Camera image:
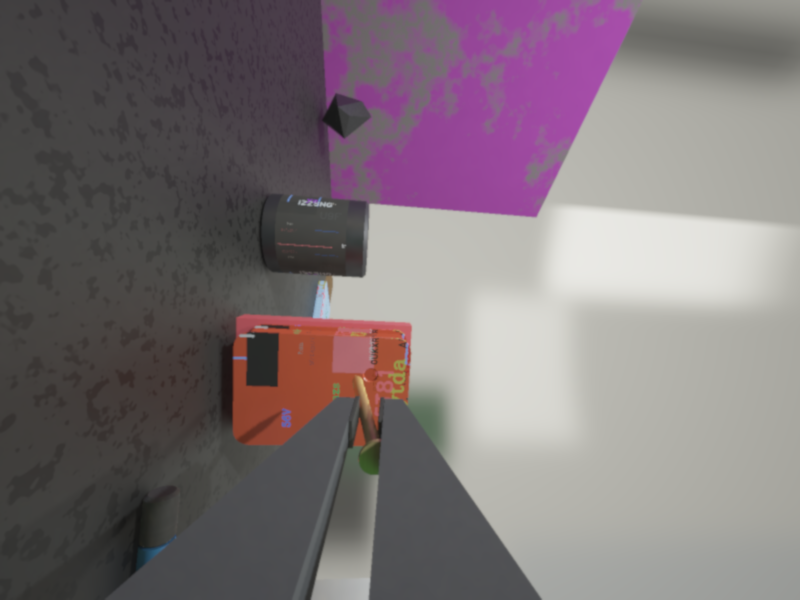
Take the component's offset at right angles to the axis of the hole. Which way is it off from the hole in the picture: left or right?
Left

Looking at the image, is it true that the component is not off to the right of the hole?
Yes

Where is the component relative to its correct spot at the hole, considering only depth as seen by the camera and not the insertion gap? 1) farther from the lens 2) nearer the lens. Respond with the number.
2

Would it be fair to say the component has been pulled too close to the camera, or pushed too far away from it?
pulled

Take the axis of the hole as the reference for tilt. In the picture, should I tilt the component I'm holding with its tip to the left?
No

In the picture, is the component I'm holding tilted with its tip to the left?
Yes
